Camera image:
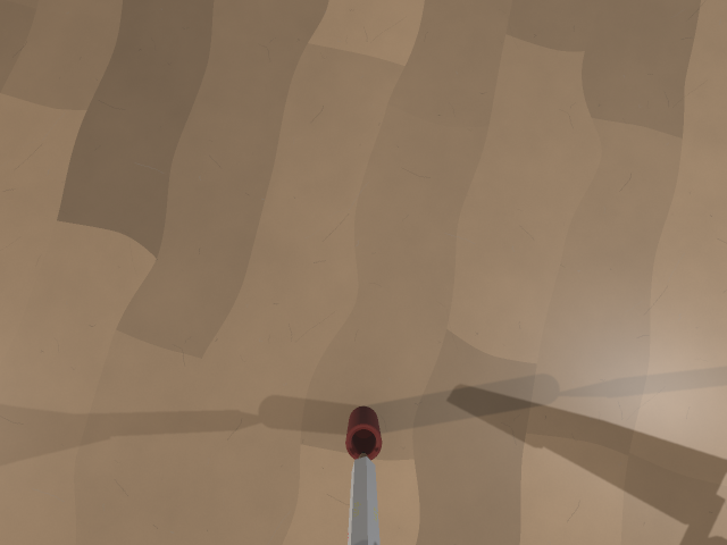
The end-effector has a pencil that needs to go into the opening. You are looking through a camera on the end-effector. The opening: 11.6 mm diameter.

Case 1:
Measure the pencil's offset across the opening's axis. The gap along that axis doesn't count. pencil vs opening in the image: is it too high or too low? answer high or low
low
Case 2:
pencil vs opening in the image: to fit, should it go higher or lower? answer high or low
high
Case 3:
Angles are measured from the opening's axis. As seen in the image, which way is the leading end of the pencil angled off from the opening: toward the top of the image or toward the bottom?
top
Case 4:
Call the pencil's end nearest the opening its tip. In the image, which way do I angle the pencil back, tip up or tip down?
Tip down
